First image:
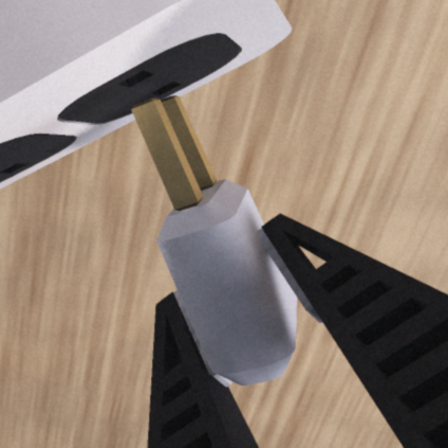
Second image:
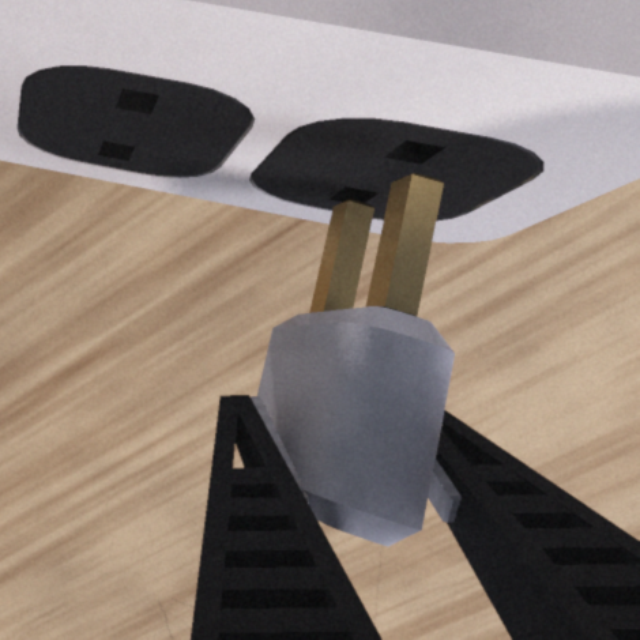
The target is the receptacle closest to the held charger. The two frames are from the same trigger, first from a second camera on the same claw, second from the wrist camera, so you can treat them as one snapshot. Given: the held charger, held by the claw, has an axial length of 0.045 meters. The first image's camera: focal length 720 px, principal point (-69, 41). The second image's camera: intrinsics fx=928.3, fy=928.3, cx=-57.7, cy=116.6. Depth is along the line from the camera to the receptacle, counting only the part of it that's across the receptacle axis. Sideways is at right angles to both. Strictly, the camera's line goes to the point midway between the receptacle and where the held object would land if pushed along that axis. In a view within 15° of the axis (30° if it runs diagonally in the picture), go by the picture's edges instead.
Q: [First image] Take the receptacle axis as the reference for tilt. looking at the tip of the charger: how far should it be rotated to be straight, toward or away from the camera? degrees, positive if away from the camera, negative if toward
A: +7.3°
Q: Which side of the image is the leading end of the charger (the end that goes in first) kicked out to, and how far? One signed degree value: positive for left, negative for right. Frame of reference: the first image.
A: -4.4°
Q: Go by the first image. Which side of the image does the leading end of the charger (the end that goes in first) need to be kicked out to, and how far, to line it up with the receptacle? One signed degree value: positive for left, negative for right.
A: 4.4°
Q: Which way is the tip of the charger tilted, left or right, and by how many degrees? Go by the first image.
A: Right, 4.4 degrees
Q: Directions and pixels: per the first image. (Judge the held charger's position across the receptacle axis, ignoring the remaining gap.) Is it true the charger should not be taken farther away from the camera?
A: No
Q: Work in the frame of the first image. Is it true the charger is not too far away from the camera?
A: Yes
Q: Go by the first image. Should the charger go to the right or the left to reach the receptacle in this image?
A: The right
